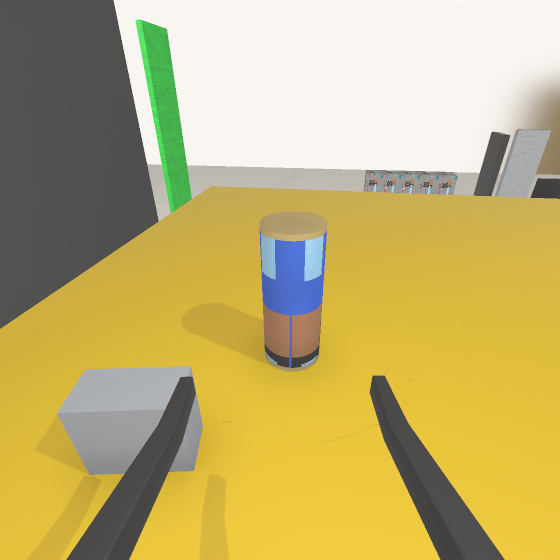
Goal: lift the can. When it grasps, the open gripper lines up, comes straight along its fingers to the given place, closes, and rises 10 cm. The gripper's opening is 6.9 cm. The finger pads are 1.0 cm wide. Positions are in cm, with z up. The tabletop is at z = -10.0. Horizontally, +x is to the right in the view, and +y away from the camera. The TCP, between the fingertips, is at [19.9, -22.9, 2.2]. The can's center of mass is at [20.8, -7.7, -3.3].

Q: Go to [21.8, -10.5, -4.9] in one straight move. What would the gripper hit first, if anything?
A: Nothing
